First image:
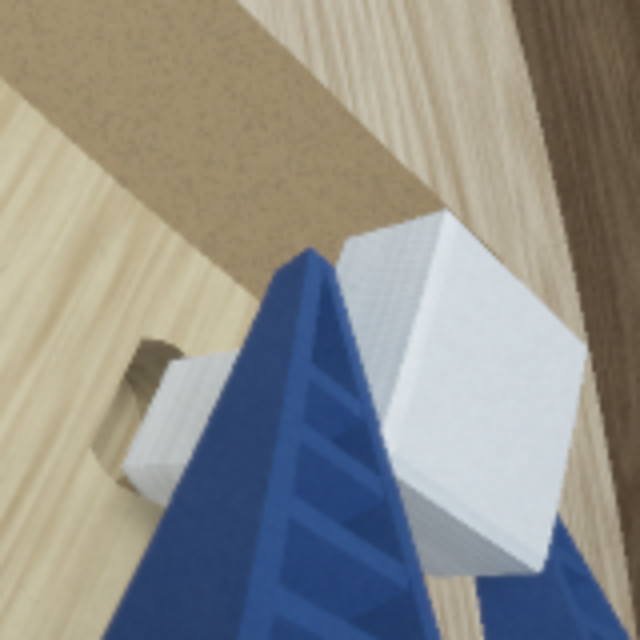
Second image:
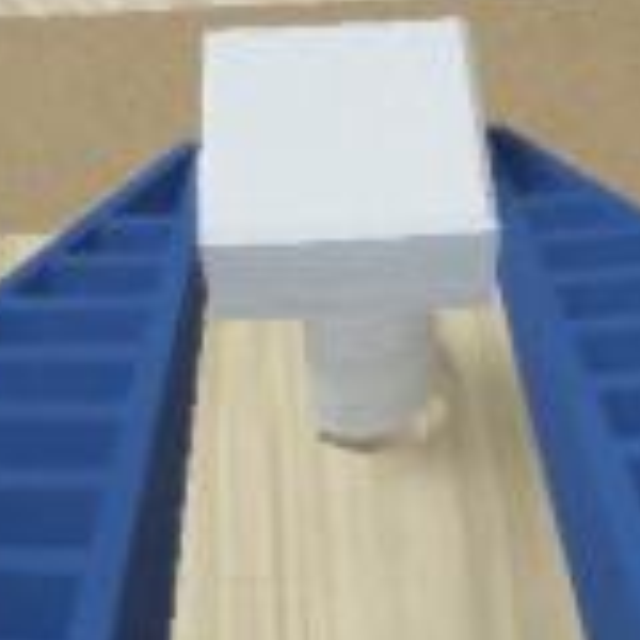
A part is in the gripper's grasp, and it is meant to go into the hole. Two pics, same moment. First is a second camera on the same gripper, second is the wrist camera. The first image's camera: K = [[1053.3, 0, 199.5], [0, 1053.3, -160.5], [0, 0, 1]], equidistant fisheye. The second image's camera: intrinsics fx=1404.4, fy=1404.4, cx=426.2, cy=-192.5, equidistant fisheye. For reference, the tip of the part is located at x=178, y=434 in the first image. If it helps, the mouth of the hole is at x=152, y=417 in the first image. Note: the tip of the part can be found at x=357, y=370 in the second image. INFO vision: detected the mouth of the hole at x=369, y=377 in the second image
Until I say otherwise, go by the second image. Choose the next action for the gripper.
Shift the part 1.3 mm right and 3.8 mm away from the camera. Then push it straight in.
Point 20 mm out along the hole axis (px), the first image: x=263, y=406
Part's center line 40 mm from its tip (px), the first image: x=456, y=402
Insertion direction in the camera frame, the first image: [-0.65, 0.45, 0.61]
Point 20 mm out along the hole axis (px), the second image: x=364, y=289
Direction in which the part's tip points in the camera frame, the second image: [-0.01, 0.80, 0.60]
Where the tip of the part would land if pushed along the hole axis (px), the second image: x=359, y=405
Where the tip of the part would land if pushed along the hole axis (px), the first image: x=133, y=436
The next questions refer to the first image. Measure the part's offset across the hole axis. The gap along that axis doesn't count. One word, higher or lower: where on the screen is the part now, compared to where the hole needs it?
lower
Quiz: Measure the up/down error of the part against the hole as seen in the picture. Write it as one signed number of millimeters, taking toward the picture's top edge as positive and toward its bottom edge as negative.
-2.4 mm
